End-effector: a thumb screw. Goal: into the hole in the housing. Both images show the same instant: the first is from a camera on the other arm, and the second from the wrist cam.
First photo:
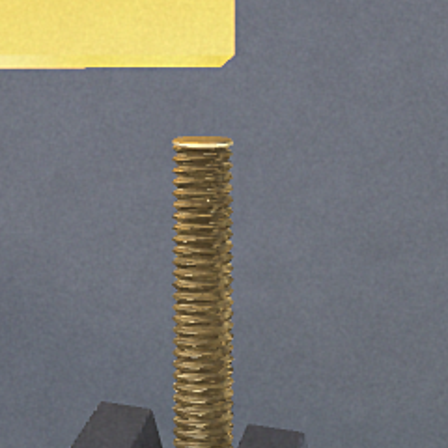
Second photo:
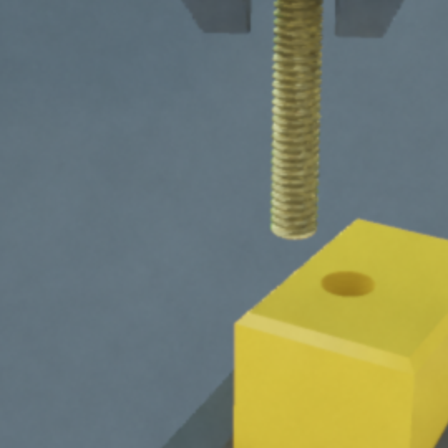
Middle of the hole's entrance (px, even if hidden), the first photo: [138, 58]
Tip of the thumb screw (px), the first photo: [202, 139]
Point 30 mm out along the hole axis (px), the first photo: [138, 361]
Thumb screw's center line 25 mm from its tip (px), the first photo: [203, 396]
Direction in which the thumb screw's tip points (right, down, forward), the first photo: [-0.01, -1.00, -0.06]
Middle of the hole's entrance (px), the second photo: [348, 283]
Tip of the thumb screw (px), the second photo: [294, 229]
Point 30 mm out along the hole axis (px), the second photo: [357, 58]
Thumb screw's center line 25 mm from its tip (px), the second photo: [298, 38]
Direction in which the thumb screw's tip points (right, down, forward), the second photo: [-0.02, 0.94, 0.34]
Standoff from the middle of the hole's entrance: 7.5 mm
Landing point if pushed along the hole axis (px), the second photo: [292, 283]
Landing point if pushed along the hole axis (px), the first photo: [202, 60]
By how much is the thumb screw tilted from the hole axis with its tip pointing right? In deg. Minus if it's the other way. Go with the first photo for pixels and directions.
-0.3
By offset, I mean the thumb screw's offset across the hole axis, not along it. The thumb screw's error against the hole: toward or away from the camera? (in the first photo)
Toward
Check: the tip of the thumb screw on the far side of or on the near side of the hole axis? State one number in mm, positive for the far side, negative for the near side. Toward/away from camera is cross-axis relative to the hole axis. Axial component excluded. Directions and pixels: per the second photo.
-0.4
